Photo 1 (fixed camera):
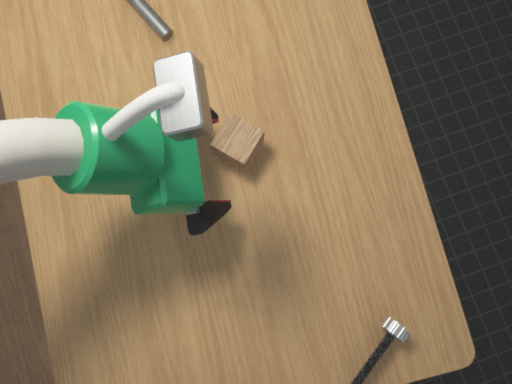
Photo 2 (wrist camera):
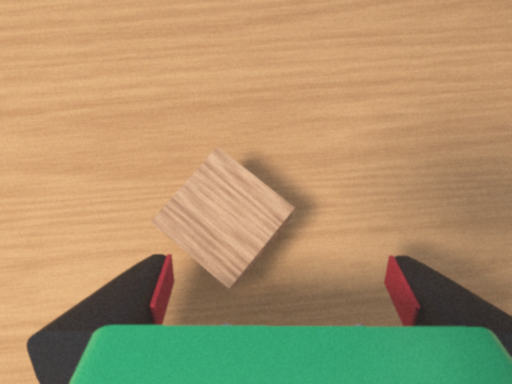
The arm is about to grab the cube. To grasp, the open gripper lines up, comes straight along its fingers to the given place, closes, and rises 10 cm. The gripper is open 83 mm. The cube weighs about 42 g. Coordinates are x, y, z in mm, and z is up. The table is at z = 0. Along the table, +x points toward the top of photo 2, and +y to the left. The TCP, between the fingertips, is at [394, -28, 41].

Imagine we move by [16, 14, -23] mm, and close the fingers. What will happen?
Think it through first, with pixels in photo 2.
Open fingertips: [154, 234] and [337, 235]
Their height above the table: 18 mm
Way in: clear.
The fingers overlap it by 33 mm from their tips.
Width at the pads: 53 mm
Once gripped, the pads press on it about 15° from head-on.
Weight: about 42 g
Center of mass: [226, 223]
The pads can hold that.
Answer: It's held firmly, and lifts cleanly.
